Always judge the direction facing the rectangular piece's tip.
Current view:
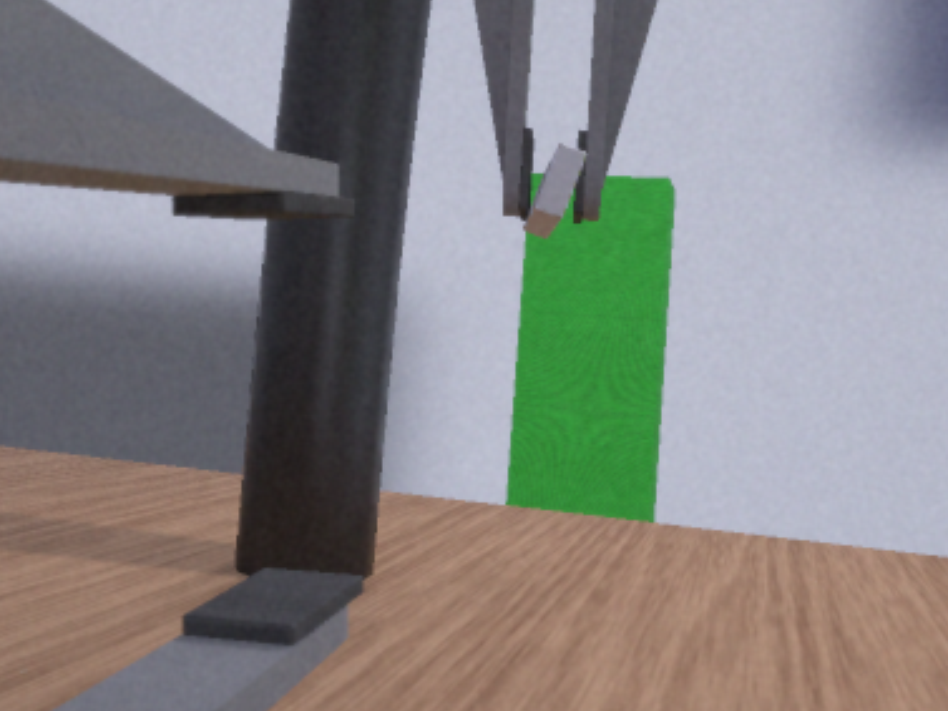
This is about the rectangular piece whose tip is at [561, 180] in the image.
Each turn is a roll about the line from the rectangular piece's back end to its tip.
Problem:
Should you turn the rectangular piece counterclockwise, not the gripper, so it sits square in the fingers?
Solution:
Yes
